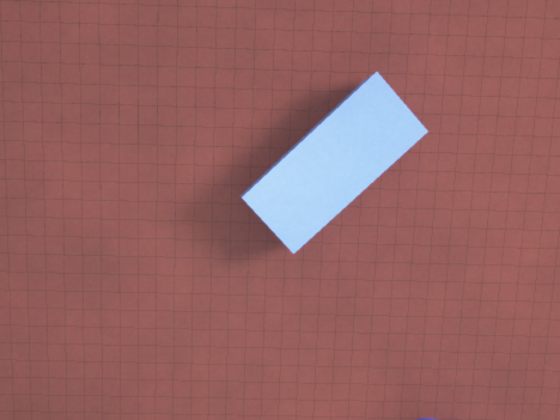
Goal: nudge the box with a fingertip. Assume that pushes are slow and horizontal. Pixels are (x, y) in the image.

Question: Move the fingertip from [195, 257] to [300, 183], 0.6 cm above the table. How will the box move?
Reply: It slides along with almost no turn.
